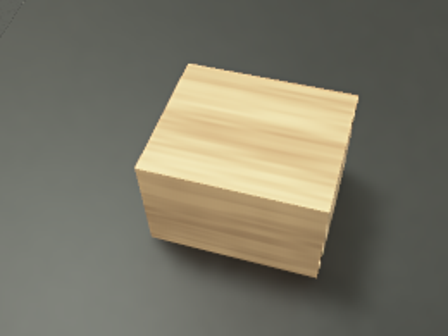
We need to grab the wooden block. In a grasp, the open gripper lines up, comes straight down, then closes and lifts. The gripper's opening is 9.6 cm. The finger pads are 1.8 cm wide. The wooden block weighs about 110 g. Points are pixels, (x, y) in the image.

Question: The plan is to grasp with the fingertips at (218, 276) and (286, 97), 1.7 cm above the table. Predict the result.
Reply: It's held firmly, and lifts cleanly.
